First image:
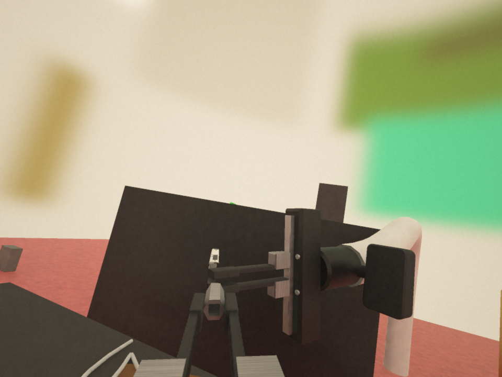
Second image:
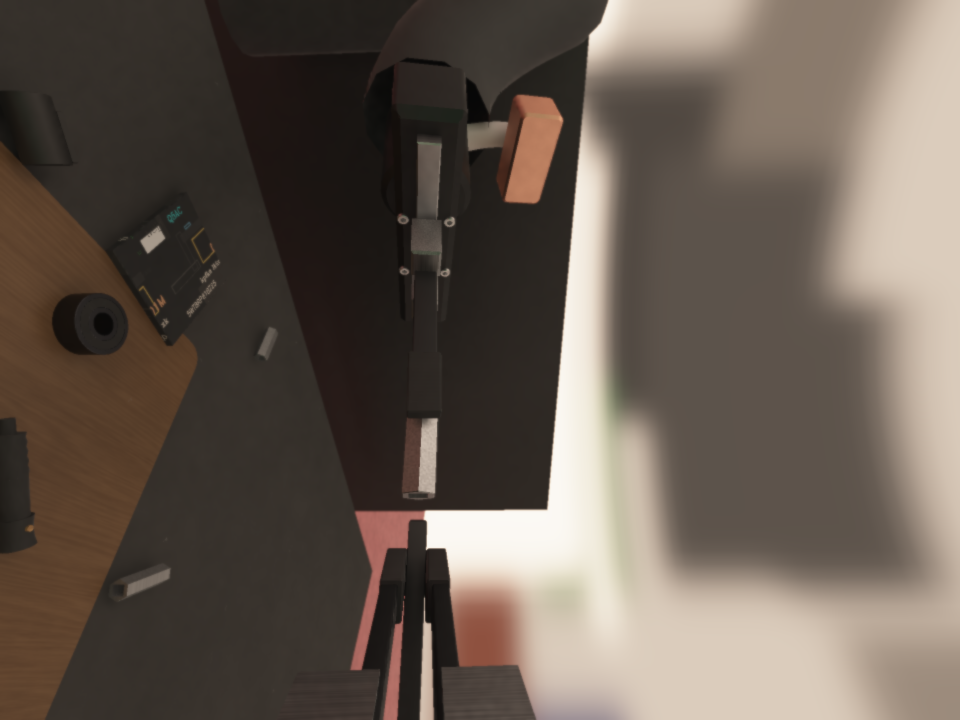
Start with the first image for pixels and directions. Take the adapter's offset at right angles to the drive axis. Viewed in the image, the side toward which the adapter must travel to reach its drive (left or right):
Left
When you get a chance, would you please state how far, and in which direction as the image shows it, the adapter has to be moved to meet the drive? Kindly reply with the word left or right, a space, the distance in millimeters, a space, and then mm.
left 3.2 mm
